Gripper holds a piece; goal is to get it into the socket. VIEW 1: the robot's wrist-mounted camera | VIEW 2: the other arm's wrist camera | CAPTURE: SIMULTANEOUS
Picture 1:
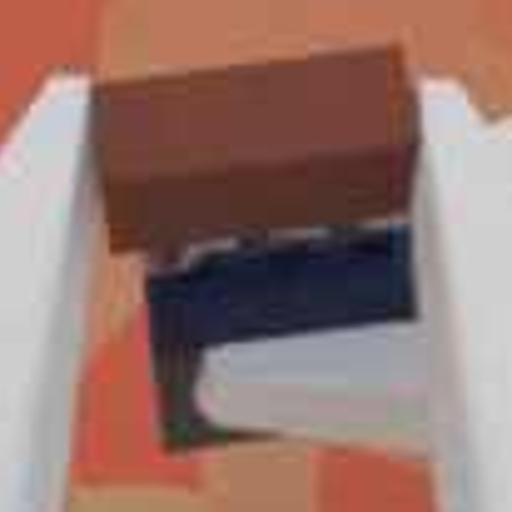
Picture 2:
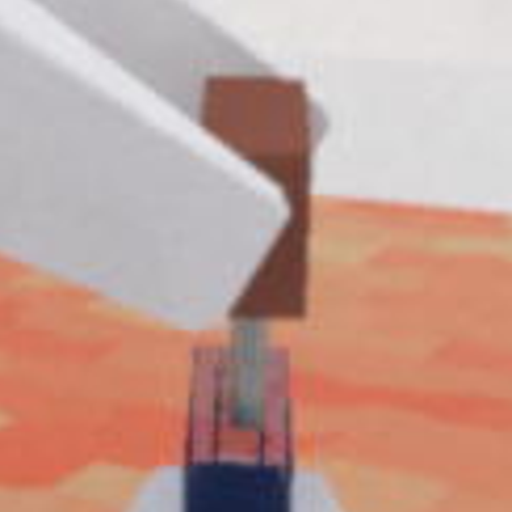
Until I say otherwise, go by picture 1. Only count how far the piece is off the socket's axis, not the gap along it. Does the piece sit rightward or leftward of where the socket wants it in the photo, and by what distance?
Leftward, 3 mm

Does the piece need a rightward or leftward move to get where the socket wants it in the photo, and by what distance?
Rightward, 3 mm

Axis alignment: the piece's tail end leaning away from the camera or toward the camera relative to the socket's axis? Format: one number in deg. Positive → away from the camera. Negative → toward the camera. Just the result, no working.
-0.2

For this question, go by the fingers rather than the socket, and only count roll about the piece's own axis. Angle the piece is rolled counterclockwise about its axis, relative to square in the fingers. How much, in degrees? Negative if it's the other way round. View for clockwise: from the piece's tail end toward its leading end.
+9.1

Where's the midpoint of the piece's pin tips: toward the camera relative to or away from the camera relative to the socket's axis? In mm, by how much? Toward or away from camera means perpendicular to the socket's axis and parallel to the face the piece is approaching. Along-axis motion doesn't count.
0 mm
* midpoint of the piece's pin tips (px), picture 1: (253, 241)
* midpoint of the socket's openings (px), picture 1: (281, 245)
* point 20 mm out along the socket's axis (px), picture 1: (285, 142)
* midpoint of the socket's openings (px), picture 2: (240, 397)
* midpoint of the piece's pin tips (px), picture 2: (247, 385)
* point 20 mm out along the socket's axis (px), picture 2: (246, 176)
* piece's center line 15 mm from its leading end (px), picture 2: (251, 223)
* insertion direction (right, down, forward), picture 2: [-0.03, 0.90, 0.44]
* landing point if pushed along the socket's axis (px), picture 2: (247, 386)
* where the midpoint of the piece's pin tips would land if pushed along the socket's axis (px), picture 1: (253, 242)
